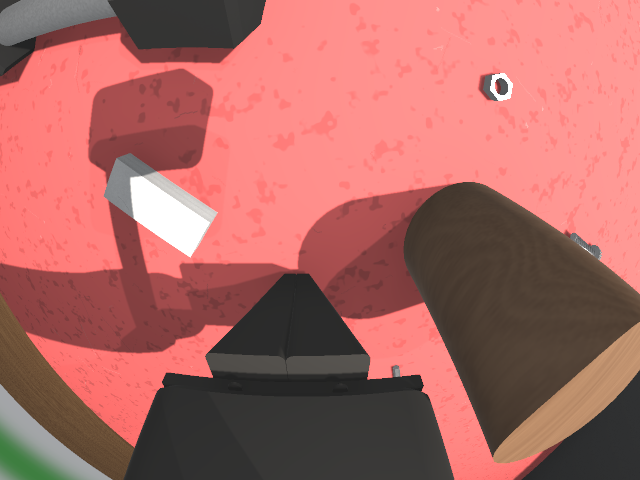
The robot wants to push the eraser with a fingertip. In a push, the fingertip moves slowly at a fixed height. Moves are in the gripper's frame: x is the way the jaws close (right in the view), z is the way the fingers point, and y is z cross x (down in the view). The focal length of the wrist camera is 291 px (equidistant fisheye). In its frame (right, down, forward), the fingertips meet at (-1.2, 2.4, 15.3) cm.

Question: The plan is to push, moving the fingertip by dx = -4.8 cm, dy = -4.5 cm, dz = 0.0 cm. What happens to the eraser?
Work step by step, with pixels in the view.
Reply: The push goes from (297, 285) to (195, 208).
In the view, it goes mostly left.
The center of mass is at (157, 203).
The push's line passes above the center of mass.
Pushing left, above the center of mass, turns it counterclockwise.
Answer: It slides, and turns counterclockwise by about 15° (seen from above).
